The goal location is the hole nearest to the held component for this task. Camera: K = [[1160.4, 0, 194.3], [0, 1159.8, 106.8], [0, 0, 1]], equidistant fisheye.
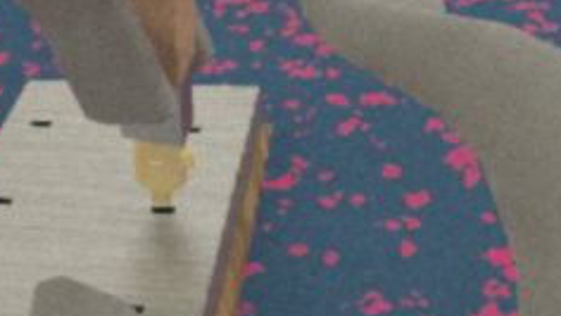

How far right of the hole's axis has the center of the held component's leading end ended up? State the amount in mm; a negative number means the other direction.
0.1
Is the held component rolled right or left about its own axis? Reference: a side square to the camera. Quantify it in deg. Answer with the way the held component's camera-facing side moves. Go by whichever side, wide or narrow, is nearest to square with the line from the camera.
Can't tell exactly from this view: probably between 56° left and 11° left. A closer look or another angle would help.
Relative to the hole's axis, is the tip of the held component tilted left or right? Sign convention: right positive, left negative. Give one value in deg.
-1
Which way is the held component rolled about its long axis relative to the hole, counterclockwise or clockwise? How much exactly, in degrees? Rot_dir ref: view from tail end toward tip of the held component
Can't tell exactly from this view: somewhere between 38° clockwise and 8° counterclockwise. I'd look again from closer, or from another side.
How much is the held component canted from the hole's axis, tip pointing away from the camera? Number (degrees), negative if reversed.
15
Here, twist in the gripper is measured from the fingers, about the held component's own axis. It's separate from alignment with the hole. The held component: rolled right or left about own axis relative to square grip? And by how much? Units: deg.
Hard to tell from this view: somewhere between 3° left and 43° right. A closer look or another angle would help.
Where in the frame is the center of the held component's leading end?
(162, 202)
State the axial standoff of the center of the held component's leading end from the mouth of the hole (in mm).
1.6
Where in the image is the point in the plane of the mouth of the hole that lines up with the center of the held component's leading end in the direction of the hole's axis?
(163, 210)
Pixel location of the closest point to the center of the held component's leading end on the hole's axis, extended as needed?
(162, 202)
